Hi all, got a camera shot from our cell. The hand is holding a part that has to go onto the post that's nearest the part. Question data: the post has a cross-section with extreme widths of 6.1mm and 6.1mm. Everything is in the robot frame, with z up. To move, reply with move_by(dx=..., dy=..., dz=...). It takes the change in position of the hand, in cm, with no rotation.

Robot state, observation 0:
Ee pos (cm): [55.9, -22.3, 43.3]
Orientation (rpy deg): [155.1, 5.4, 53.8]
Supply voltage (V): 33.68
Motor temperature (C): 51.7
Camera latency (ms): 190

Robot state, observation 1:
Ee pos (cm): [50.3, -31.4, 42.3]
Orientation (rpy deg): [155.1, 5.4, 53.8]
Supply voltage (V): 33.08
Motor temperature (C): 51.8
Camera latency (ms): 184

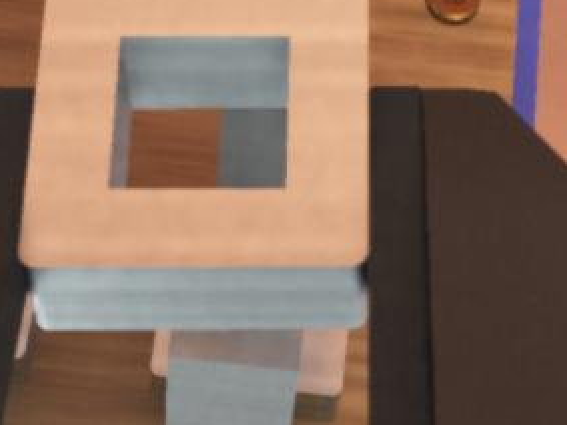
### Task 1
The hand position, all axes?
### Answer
[50.3, -31.4, 42.3]
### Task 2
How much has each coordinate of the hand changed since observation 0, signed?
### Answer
[-5.6, -9.1, -1.0]
